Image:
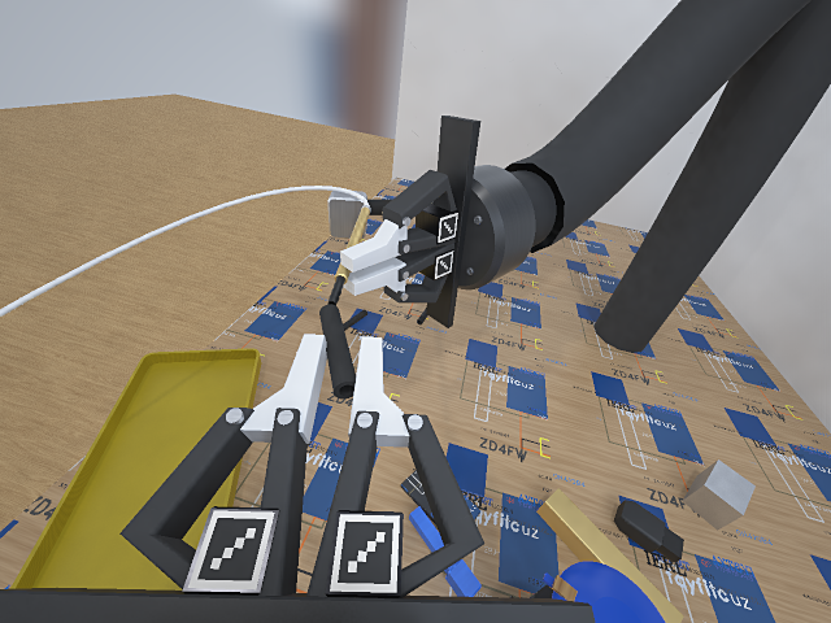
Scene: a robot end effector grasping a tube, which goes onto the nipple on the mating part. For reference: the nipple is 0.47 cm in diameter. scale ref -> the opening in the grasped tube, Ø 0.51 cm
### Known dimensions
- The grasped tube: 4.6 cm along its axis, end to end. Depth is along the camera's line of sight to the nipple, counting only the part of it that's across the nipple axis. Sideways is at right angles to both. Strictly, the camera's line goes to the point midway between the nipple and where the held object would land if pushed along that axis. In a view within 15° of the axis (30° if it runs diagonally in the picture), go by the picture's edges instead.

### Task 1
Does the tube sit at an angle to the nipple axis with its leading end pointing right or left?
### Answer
Left
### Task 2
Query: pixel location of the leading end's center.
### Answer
[329, 311]
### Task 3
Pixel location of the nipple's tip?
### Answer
[332, 304]
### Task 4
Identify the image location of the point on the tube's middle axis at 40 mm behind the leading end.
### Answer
[343, 378]
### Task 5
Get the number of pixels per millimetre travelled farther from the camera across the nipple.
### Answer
1.8
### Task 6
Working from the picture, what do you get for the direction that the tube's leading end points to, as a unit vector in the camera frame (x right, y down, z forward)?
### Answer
[-0.32, -0.57, 0.76]
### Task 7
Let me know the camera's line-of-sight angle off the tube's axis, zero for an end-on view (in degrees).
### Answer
35.9°
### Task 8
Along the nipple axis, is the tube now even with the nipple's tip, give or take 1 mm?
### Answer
No
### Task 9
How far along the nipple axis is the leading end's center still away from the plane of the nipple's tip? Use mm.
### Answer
5.6 mm
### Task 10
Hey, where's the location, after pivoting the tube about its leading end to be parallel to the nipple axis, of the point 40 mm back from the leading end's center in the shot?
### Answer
[304, 380]
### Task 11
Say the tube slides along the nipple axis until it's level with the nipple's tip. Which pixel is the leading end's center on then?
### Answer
[331, 304]
